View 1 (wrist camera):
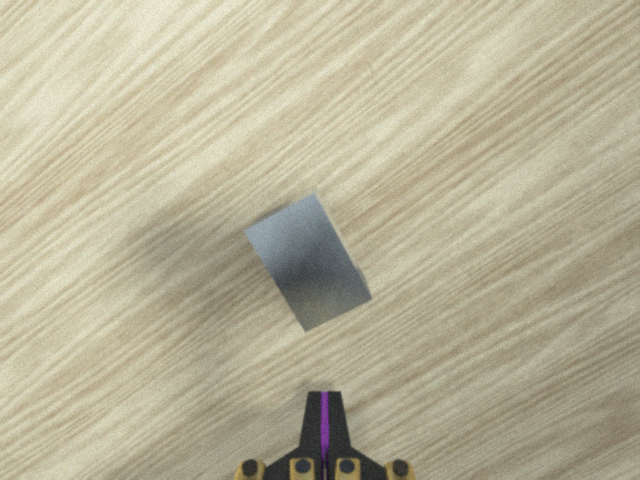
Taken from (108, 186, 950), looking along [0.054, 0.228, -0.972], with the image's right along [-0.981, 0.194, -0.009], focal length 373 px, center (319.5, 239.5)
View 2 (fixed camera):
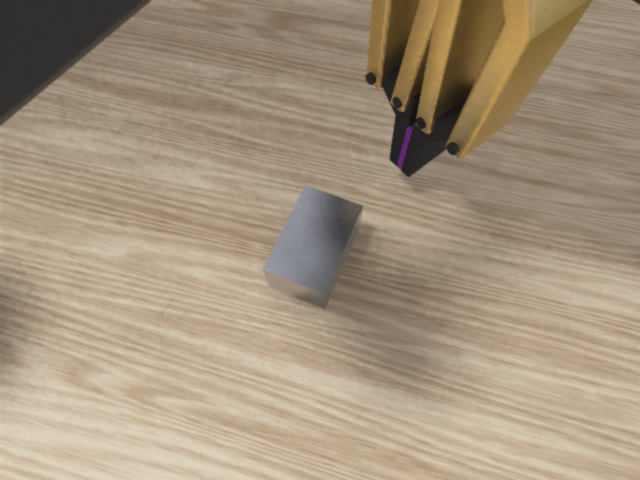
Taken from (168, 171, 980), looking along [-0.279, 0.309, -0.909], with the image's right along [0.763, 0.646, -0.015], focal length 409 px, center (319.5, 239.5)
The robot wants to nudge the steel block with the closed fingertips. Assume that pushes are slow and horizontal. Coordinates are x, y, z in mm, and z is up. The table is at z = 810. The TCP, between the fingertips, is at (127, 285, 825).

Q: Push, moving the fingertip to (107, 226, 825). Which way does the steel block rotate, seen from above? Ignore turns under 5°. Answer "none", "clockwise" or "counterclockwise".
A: counterclockwise

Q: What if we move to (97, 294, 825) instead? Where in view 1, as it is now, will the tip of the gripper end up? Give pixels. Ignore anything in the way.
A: (403, 423)
